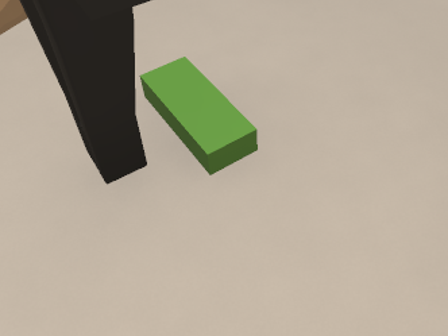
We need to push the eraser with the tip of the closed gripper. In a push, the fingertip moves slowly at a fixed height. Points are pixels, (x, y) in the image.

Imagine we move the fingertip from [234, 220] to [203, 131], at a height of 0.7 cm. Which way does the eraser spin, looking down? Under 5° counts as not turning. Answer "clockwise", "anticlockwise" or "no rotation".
no rotation
